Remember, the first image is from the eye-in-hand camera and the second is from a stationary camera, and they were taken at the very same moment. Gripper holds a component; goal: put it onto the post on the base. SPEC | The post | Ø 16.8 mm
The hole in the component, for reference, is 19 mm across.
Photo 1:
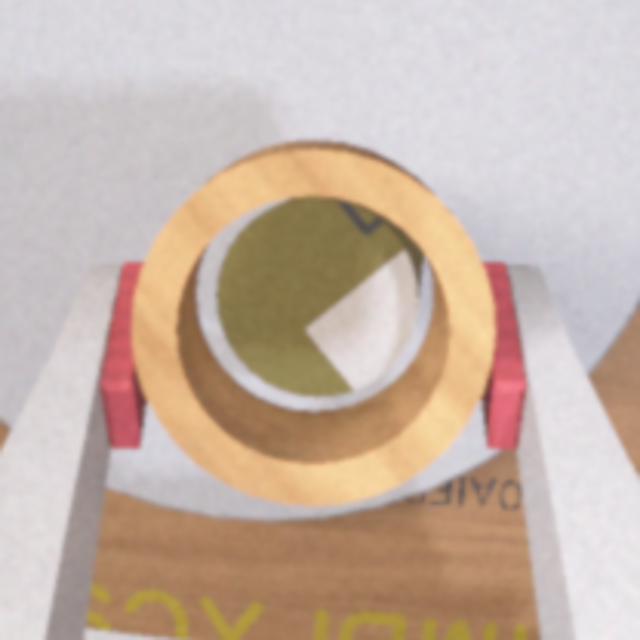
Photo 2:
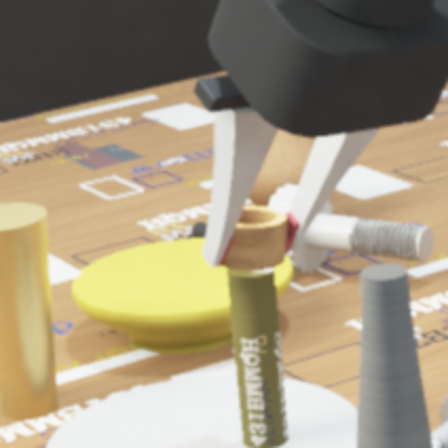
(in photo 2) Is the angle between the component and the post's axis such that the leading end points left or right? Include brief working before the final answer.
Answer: Leading end at (249, 259)
10 mm back along its center line: (249, 231)
If it were straight, that would be at (246, 232)
The difference has a component of 2.7 px right
At about 2.92 px/mm, that's 2.7 / 2.92 = 0.9 mm
Its tail end leans asin(0.9 / 10) = 5° that way, so its leading end points left
So: Left
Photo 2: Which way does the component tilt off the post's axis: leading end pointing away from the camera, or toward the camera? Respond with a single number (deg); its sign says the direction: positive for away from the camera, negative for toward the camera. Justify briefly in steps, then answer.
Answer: If it were straight, the component would be seen about 71° from end-on
It's seen about 72° from end-on
Its tail end leans 72 - 71 = 1° away from the camera, so its leading end points toward the camera
So: -1
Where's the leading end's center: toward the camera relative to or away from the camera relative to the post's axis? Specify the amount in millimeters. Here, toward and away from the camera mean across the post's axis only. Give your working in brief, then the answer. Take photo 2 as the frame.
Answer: Leading end at (249, 259), post at (250, 268)
Gap along the axis ≈ 3.1 mm
Pushed straight on, it lands at (249, 268)
Its miss has a component of 0.6 px away from the camera
Scale that way ≈ 0.96 px/mm
Offset = 0.6 / 0.96 = 0.6 mm
So: 0.6 mm away
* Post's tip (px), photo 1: (316, 298)
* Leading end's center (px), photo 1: (314, 295)
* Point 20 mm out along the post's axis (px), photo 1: (287, 337)
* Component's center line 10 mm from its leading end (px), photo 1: (313, 318)
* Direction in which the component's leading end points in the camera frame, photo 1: [0.00, -0.11, 0.99]
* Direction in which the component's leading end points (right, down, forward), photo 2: [-0.01, 0.92, 0.40]
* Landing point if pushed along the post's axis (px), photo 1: (318, 290)
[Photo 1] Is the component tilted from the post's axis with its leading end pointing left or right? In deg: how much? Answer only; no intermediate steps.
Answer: 5° left
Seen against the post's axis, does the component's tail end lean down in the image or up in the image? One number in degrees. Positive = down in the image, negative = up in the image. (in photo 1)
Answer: 2
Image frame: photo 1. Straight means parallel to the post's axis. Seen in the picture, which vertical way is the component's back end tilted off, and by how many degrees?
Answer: Down, 2°
